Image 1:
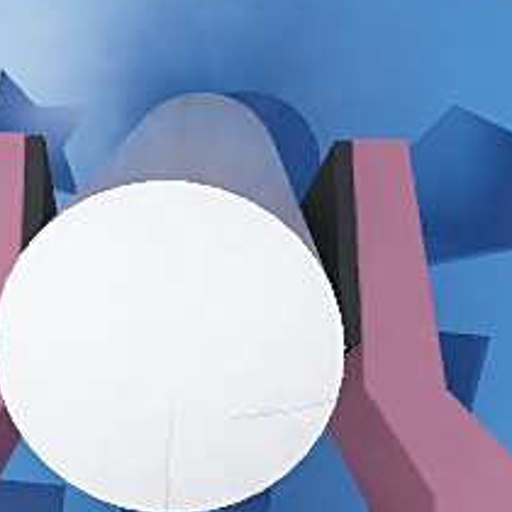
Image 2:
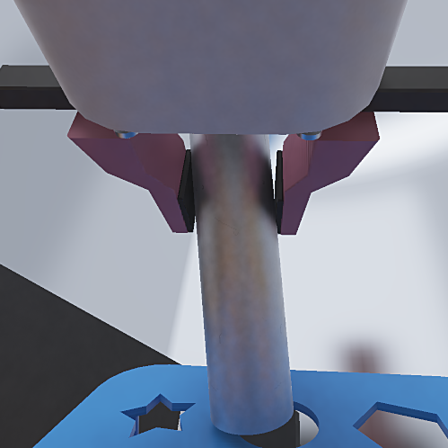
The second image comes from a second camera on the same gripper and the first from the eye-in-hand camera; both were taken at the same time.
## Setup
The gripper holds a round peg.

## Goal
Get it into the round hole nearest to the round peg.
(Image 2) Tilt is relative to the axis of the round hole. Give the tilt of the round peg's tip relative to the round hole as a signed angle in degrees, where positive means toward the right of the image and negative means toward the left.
+4°
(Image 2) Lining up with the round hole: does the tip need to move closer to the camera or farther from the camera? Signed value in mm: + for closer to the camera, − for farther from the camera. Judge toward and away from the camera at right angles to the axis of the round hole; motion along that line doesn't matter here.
0.1
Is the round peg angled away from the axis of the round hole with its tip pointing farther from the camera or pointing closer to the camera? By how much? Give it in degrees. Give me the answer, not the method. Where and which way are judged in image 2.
4° closer
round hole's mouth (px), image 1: (243, 168)
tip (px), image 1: (200, 170)
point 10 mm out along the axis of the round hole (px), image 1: (249, 182)
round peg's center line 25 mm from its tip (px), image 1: (195, 197)
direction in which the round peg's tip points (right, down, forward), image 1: [0.08, -0.29, 0.96]
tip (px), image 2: (252, 411)
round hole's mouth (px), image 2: (276, 421)
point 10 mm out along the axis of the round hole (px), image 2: (275, 386)
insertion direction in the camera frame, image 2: [0.01, 1.00, 0.00]
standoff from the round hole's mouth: 2.8 mm
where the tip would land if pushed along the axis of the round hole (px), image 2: (252, 420)
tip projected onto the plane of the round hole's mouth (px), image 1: (199, 166)
